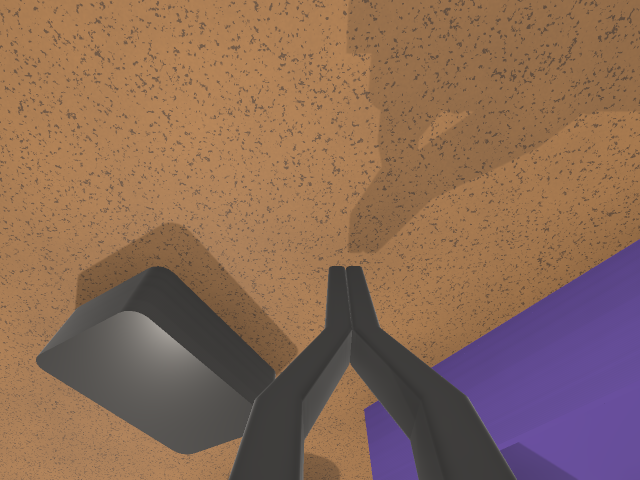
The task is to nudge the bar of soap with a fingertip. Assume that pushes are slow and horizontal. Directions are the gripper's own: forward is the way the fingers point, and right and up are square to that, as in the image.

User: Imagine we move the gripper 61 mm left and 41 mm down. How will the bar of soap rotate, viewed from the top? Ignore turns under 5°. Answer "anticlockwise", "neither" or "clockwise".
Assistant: neither

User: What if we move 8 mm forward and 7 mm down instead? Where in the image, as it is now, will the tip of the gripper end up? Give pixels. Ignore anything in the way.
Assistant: [342, 287]

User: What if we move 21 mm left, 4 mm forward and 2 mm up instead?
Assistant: [284, 273]

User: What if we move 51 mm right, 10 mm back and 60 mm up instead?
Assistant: [584, 112]

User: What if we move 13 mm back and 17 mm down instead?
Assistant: [344, 348]

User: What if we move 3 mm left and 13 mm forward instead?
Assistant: [334, 263]
